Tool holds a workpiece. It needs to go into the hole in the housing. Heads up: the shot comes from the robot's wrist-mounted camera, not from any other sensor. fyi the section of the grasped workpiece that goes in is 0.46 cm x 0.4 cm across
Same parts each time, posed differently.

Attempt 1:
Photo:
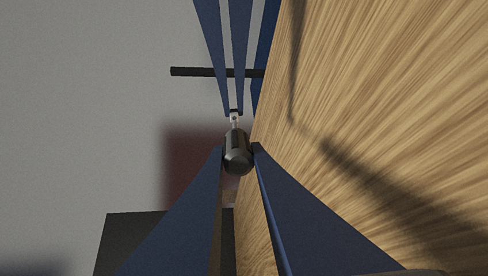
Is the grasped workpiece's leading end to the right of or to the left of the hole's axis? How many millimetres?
0 mm
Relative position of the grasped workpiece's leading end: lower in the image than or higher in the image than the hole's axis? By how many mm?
0 mm
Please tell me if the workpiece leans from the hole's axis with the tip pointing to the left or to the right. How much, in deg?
0.0°
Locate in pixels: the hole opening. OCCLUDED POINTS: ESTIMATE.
(234, 118)
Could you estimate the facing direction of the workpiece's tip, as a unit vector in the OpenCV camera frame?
[-0.06, -0.31, 0.95]

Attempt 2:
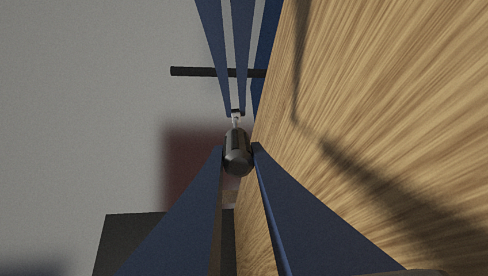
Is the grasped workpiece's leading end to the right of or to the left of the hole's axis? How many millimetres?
1 mm left
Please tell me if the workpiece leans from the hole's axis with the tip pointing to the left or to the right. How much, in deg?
0.4° right
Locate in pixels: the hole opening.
(236, 118)
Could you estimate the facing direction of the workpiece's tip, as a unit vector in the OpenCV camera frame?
[-0.05, -0.33, 0.94]

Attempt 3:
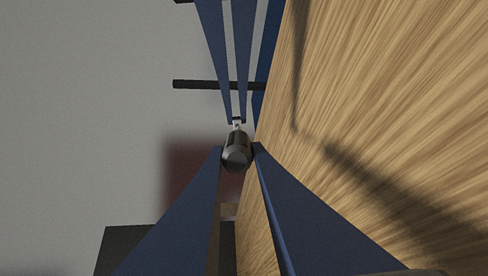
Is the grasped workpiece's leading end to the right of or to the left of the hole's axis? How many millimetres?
1 mm right
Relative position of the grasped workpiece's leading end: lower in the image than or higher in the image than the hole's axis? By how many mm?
0 mm
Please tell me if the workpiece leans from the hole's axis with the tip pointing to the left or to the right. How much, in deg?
2.7° right
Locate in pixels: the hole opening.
(237, 125)
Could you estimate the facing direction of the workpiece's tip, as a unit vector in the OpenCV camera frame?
[-0.01, -0.23, 0.97]

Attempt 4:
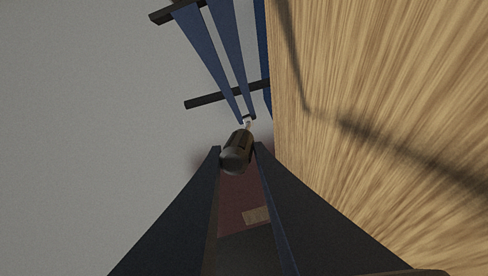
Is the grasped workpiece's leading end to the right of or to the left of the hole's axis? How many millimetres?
0 mm
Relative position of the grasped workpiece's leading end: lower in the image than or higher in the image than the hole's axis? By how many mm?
0 mm
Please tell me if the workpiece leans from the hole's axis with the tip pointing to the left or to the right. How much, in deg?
7.9° right
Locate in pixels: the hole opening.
(248, 122)
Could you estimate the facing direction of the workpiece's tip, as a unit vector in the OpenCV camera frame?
[0.11, -0.27, 0.96]

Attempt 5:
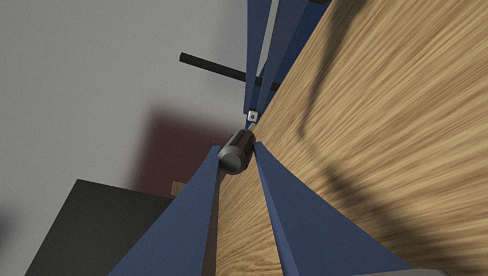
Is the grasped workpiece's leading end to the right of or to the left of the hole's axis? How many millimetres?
1 mm left
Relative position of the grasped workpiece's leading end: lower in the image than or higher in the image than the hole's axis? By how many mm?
4 mm lower
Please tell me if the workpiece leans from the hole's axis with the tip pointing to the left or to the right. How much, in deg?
11.3° right
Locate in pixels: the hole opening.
(252, 116)
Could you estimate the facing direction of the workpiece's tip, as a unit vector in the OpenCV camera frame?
[0.16, -0.27, 0.95]

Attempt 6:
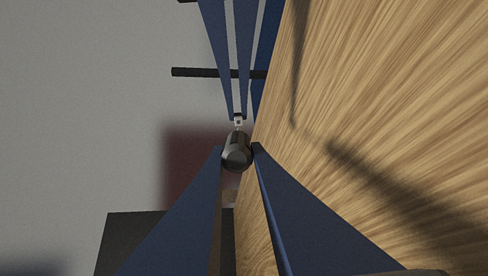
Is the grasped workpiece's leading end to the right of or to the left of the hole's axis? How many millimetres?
0 mm
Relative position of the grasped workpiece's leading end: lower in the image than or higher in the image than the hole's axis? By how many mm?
1 mm lower
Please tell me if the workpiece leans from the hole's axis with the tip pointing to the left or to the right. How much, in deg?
3.1° right
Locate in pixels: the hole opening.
(238, 122)
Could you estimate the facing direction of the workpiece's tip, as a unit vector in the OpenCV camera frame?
[-0.01, -0.21, 0.98]

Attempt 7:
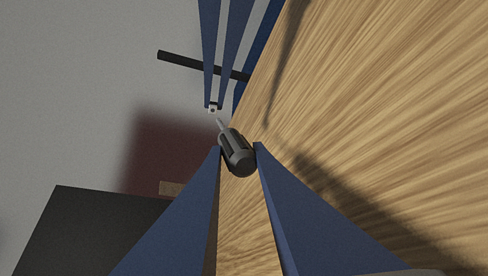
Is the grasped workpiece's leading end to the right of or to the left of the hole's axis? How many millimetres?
6 mm right
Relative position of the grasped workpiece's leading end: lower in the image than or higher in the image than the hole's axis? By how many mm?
4 mm lower
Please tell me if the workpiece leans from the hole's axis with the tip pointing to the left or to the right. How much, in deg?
9.0° left
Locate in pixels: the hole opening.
(212, 110)
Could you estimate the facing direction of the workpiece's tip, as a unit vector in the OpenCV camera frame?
[-0.25, -0.33, 0.91]

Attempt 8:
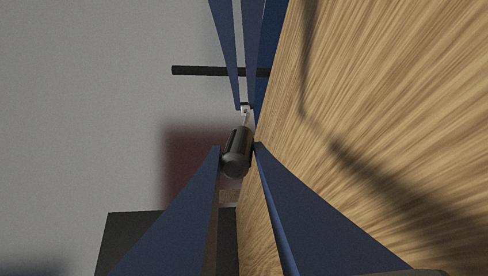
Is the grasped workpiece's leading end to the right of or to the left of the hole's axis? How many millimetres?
1 mm right
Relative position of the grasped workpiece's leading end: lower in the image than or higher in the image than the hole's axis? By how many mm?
1 mm lower
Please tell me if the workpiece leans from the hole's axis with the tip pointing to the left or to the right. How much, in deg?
8.9° right
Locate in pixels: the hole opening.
(245, 111)
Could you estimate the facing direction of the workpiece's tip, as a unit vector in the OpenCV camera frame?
[0.10, -0.40, 0.91]
